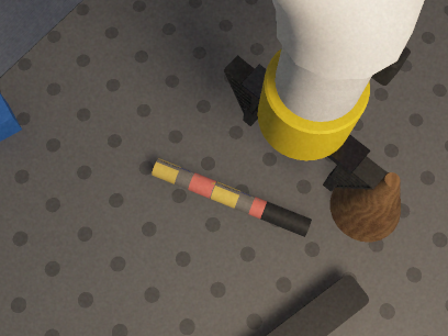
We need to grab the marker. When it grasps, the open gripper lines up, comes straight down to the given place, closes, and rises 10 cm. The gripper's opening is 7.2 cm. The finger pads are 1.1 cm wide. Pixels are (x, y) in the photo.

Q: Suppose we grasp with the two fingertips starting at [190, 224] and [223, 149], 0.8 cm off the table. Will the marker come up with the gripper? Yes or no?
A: Yes
